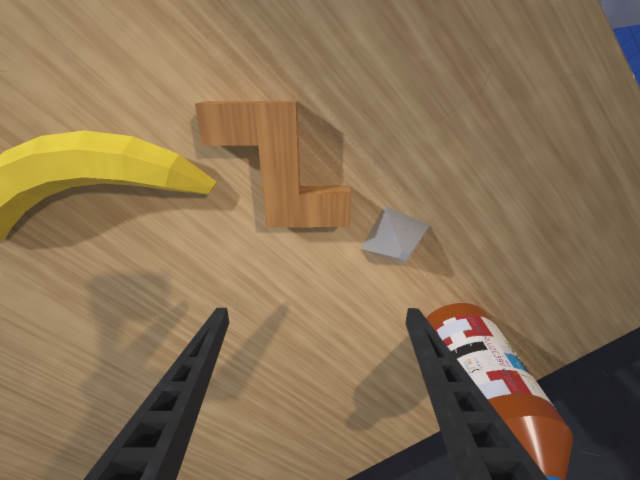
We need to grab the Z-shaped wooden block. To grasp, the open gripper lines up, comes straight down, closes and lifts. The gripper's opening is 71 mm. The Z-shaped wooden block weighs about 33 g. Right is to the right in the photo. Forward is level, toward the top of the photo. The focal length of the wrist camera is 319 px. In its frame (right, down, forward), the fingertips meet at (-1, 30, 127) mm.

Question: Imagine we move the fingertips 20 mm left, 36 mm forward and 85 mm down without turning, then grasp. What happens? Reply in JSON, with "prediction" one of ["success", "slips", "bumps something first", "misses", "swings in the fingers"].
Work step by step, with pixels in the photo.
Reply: Open fingertips: (222, 169) and (344, 170)
Their height above the table: 23 mm
Way in: clear.
Between the pads: nothing. They close 6 mm short of it.
Answer: {"prediction": "misses"}

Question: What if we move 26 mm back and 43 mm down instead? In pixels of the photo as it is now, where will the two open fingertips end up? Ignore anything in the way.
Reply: (254, 300) and (381, 300)

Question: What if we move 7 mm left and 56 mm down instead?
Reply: (240, 247) and (368, 247)

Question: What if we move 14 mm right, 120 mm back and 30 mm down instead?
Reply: (285, 426) and (393, 426)

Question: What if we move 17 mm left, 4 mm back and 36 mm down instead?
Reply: (214, 274) and (355, 274)
